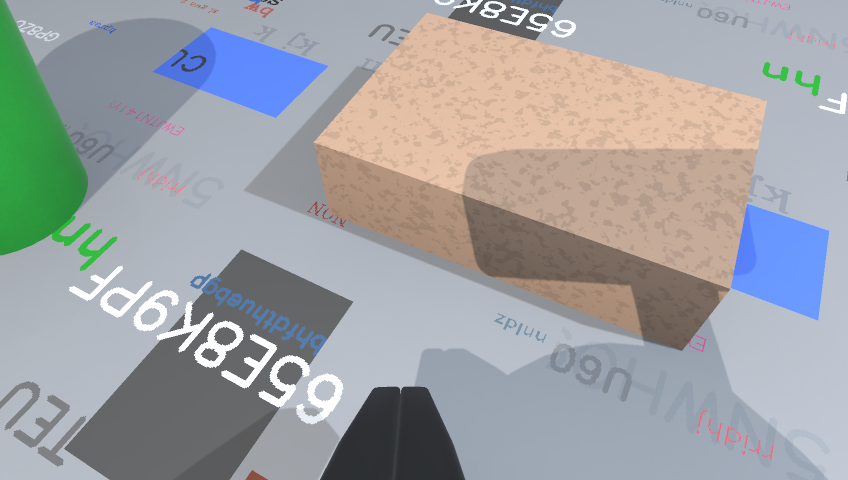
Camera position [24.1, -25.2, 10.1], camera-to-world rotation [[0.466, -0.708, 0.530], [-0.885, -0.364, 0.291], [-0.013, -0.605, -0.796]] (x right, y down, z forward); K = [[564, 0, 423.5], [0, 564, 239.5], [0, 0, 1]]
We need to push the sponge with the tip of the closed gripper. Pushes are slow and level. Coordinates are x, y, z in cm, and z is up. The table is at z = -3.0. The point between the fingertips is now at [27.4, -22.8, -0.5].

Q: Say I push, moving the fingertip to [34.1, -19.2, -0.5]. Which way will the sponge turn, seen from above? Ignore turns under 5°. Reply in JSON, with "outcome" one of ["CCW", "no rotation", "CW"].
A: {"outcome": "CW"}

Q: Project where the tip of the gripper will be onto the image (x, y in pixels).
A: [403, 136]

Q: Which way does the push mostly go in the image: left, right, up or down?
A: up

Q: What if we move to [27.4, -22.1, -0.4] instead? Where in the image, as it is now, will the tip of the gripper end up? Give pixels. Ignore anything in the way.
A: [370, 384]

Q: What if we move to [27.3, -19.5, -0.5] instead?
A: [260, 336]

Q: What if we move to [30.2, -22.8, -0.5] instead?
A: [461, 295]

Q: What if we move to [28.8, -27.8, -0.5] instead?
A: [680, 463]

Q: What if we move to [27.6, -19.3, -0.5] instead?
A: [260, 321]
